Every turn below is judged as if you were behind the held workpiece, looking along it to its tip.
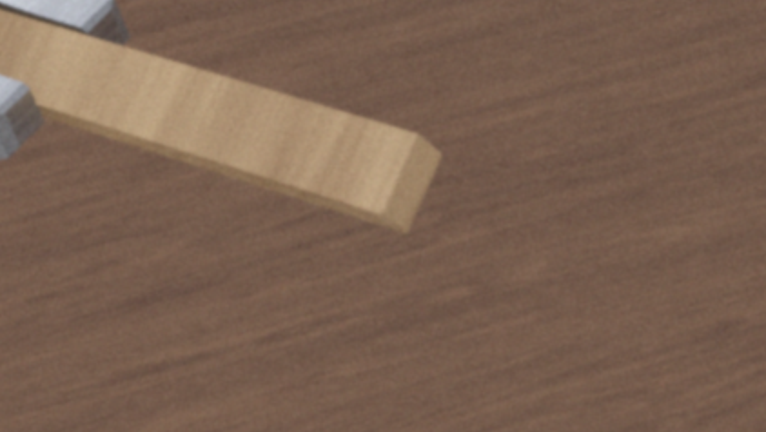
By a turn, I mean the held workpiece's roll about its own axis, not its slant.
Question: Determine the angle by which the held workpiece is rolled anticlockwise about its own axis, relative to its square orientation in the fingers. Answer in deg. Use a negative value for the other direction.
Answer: -26

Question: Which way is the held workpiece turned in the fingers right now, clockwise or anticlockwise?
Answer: clockwise
